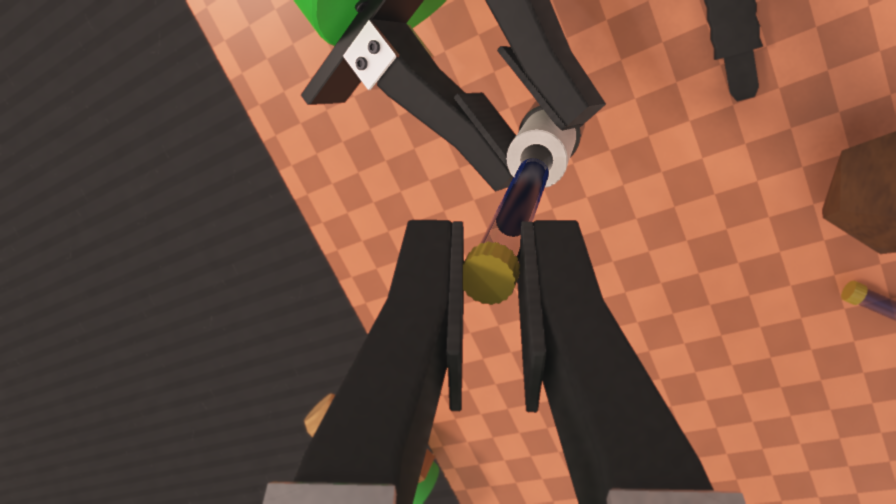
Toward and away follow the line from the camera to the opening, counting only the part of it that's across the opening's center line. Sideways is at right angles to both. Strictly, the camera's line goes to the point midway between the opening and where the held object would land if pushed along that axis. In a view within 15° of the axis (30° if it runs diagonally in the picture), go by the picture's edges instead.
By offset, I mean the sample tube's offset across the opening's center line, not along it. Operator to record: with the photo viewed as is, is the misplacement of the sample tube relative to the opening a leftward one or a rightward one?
Rightward

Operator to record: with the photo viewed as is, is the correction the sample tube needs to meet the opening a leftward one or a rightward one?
Leftward

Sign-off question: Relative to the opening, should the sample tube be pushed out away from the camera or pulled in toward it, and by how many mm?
Out away from the camera, 2.1 mm

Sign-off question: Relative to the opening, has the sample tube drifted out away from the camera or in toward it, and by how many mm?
In toward the camera, 2.1 mm
